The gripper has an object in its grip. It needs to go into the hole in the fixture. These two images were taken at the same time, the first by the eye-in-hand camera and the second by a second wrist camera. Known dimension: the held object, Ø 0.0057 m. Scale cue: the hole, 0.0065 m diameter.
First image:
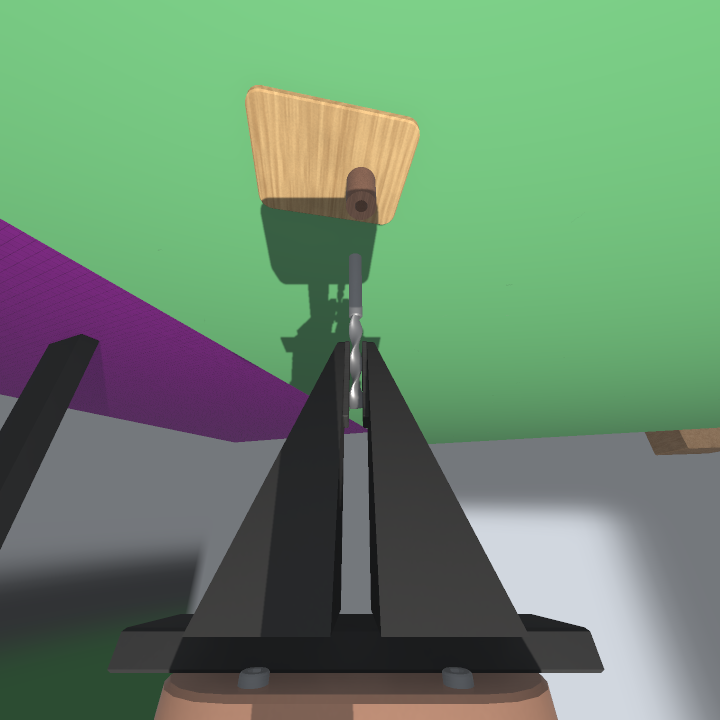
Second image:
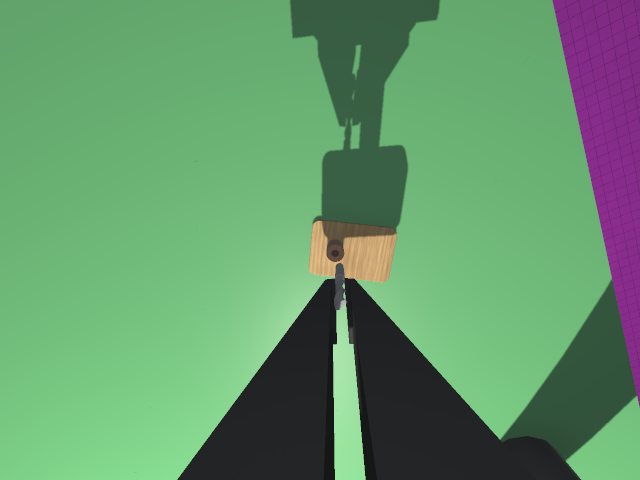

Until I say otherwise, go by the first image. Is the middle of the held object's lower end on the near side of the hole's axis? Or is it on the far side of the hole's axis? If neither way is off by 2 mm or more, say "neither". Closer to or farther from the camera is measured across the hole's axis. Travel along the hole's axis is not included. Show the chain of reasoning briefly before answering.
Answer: The first image: leading end at (355, 256), hole at (361, 206)
The second image: leading end at (339, 266), hole at (335, 253)
Let g be the gap along the axis, d the offset away from the first image's camera, and s the offset to the right in the first image
s ≈ -3.1 mm
In the first image it looks 20.1 mm out along the axis: 0.58 g + 0.82 d + 0.01 s = 20.1
In the second image it looks 9.6 mm out along the axis: 0.3 g - 0.95 d + 0.06 s = 9.6
Solving: g = 34.1 mm, d = 0.5 mm
=> neither

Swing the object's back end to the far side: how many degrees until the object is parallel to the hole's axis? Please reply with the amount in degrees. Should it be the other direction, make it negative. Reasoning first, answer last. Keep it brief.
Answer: If it were straight, the object would be seen about 44° from end-on
It's seen about 51° from end-on
Its back end leans 51 - 44 = 7° to the far side, so its leading end points to the near side
=> -7
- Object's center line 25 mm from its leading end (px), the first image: (355, 305)
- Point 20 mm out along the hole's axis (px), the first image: (361, 233)
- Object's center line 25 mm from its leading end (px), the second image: (339, 276)
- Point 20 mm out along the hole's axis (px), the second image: (335, 260)
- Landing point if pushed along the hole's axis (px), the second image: (338, 252)
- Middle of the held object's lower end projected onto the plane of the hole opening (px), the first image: (355, 207)

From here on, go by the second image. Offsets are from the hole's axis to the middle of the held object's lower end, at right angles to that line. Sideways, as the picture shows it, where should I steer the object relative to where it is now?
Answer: Further left

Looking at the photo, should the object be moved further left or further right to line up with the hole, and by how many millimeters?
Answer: Further left, 3.1 mm
